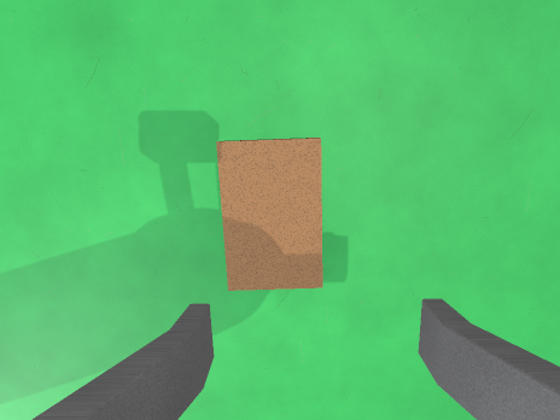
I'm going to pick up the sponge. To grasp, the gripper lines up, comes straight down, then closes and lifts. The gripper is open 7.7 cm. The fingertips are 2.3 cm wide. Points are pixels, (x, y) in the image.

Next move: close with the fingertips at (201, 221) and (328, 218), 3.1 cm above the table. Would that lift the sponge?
No.
